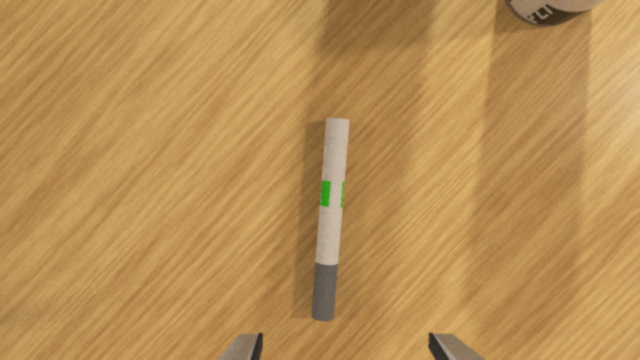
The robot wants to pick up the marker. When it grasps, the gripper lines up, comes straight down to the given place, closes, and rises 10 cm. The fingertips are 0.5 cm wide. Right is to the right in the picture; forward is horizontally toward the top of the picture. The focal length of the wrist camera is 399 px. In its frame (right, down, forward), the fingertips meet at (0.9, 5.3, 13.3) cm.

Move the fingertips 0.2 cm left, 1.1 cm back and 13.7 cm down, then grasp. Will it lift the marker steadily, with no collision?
No.
